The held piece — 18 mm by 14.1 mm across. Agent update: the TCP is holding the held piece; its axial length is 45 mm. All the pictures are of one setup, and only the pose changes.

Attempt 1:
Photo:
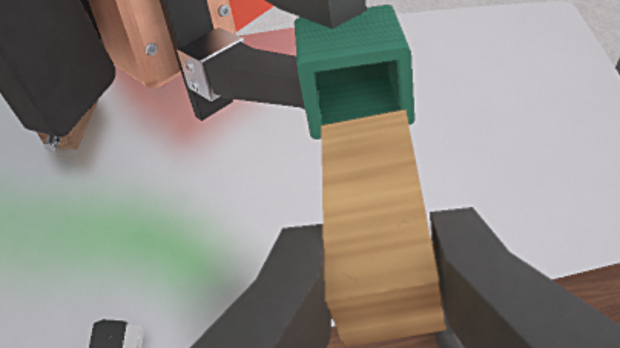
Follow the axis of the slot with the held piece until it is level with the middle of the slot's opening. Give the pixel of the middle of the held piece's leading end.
(360, 104)
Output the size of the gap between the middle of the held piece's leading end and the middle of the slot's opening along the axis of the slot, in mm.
14.8

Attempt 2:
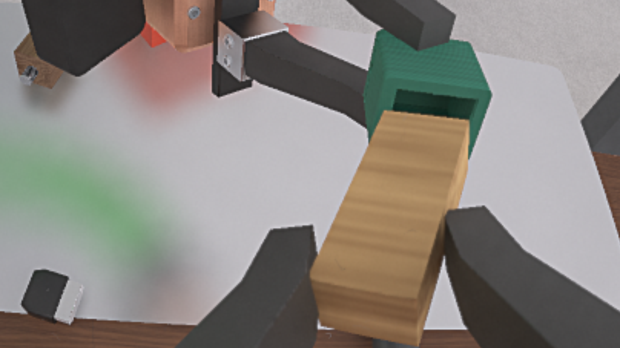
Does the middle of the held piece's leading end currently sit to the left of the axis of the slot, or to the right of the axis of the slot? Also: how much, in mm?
1.6 mm left
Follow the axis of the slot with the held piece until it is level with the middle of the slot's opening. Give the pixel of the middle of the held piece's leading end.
(418, 105)
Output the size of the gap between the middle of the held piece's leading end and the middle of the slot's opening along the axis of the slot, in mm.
13.4

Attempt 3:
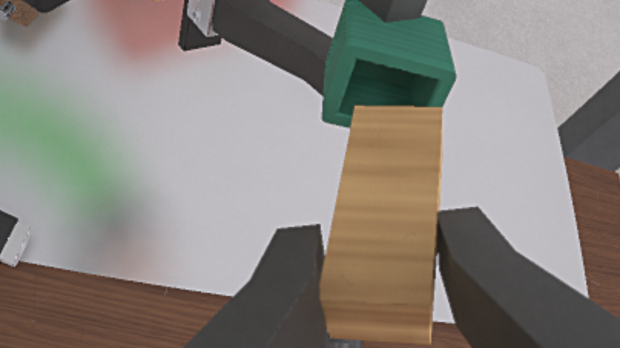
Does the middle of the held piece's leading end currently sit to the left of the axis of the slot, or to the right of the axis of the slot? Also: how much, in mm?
2.1 mm right
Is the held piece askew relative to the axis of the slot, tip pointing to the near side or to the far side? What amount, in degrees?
5° to the near side
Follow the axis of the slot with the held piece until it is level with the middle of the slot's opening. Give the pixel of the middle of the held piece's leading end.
(397, 100)
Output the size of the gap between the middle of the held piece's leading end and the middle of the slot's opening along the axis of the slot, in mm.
11.0

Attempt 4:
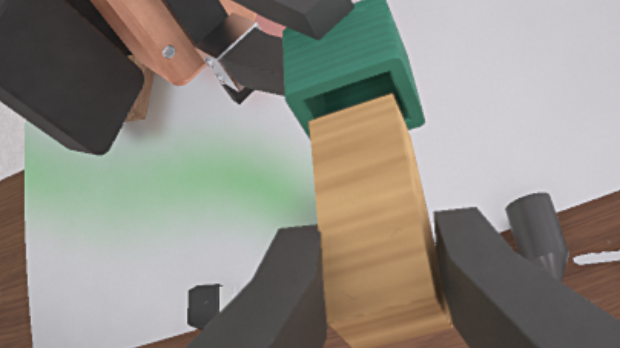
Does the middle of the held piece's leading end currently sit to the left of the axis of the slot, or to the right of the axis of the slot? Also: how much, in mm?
0.1 mm right
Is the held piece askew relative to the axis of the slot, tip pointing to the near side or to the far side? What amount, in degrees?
0°
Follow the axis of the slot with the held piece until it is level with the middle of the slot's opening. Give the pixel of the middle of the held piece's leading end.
(358, 110)
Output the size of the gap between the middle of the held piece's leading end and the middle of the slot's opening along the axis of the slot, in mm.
5.6

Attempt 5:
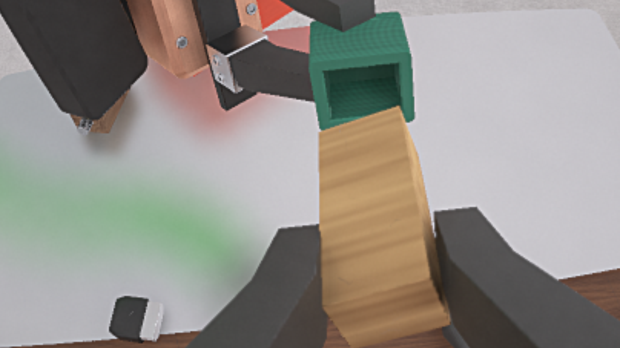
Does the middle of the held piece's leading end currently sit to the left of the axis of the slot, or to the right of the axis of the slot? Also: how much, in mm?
0.0 mm
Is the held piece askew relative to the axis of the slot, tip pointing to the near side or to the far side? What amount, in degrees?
0°
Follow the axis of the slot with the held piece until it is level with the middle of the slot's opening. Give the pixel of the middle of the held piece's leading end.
(361, 75)
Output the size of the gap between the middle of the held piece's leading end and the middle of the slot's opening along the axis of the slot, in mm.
27.7

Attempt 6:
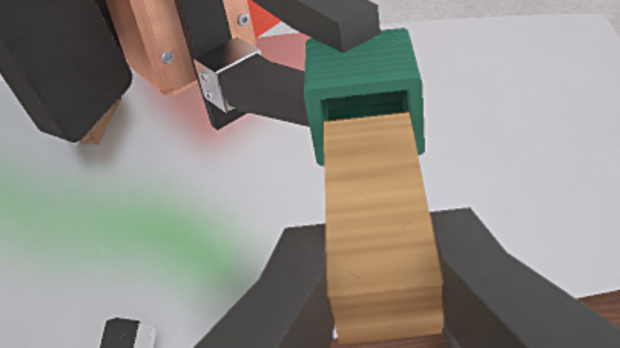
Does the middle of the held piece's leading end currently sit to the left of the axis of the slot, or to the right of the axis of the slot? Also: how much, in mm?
0.0 mm
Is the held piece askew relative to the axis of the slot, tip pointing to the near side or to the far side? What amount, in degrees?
0°
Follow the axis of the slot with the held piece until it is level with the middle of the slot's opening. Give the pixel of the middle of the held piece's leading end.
(367, 124)
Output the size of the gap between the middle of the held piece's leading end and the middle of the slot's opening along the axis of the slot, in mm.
7.0

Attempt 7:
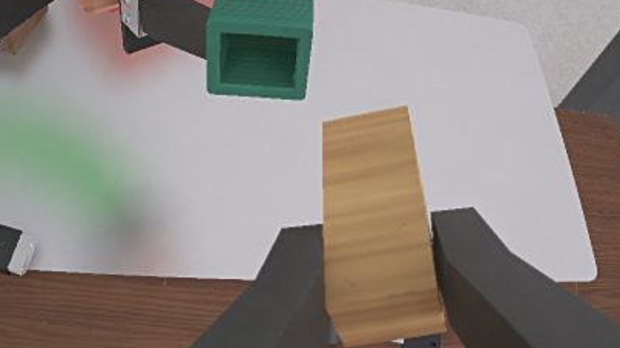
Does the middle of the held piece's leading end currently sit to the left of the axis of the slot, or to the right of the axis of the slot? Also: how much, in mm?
26.6 mm right
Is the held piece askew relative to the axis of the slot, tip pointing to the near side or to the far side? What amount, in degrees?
0°
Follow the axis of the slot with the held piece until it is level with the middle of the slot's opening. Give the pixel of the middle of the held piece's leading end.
(364, 65)
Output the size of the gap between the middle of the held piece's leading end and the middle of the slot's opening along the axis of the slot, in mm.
27.7

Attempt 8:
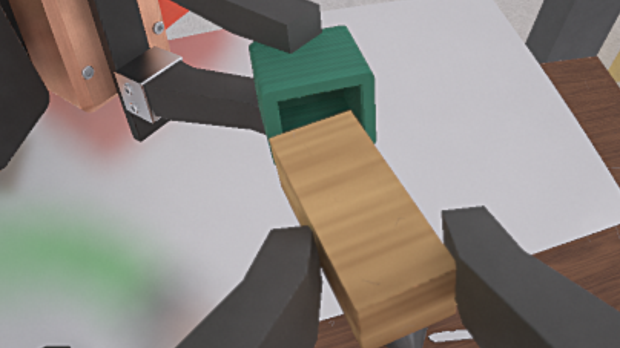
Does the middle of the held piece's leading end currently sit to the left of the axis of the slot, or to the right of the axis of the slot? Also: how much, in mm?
3.8 mm left
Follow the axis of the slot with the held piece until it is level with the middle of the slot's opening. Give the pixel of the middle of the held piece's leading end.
(303, 116)
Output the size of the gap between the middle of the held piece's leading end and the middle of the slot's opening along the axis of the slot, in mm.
12.1
